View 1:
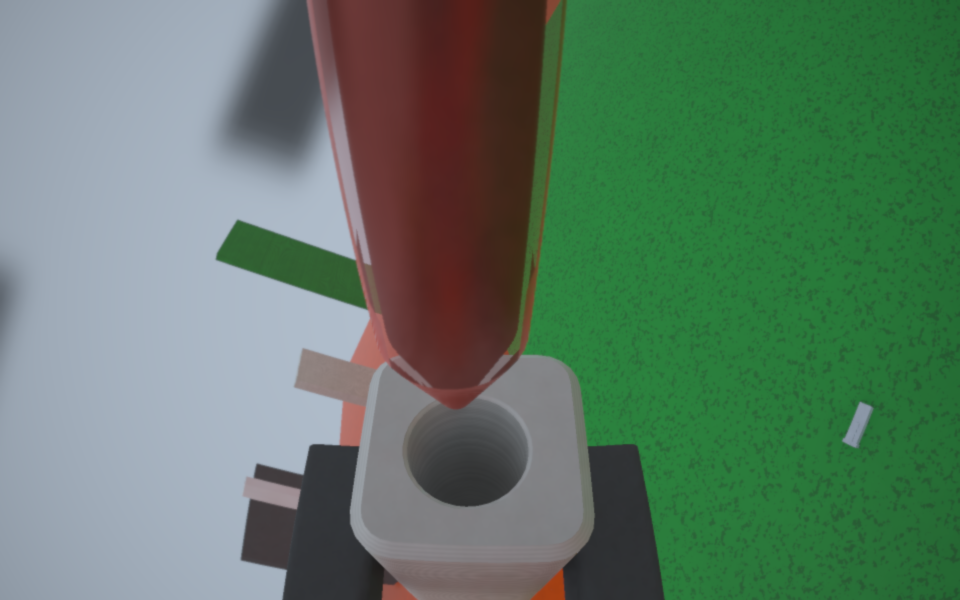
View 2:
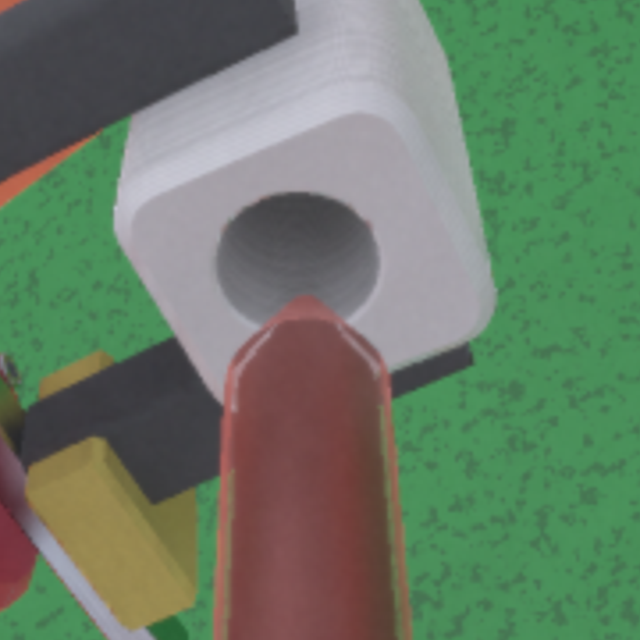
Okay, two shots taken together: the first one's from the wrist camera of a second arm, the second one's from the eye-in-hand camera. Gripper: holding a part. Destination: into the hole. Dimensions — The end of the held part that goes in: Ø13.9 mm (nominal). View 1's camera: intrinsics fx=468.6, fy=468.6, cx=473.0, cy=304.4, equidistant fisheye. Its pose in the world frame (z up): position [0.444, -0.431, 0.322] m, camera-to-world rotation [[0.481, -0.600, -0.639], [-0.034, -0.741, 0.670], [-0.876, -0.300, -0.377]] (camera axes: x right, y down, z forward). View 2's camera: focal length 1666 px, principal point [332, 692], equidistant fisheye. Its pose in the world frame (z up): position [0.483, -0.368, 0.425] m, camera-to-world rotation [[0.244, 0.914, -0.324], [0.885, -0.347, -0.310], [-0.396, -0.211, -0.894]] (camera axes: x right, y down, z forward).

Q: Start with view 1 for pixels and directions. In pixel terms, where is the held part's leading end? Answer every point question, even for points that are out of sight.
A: [456, 395]
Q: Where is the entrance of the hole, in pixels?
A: [467, 447]
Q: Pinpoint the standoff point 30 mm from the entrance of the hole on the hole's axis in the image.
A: [463, 281]
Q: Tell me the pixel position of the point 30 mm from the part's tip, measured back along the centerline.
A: [443, 146]
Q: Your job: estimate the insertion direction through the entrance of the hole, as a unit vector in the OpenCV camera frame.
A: [0.00, 0.67, 0.74]
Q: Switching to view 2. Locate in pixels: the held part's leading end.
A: [305, 311]
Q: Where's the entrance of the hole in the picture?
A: [297, 267]
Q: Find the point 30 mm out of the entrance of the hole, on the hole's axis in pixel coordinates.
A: [300, 450]
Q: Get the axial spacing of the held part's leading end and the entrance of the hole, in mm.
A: 10.9 mm
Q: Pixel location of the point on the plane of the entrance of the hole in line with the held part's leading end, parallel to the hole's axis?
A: [304, 252]
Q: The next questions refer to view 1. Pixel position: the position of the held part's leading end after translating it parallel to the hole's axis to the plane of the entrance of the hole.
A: [458, 438]
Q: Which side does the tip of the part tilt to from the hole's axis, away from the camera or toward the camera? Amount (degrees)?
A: 0 deg
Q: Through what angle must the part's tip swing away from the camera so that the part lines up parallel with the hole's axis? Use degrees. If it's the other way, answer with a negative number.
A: 0
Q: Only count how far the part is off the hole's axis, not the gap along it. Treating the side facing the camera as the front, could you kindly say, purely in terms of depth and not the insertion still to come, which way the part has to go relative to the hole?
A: Toward the front
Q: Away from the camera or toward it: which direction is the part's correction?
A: Toward the camera.
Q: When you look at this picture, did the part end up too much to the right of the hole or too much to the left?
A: left
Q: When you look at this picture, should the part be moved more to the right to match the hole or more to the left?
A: right
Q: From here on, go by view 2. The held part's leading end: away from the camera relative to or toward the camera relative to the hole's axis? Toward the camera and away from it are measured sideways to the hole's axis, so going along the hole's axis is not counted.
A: Toward
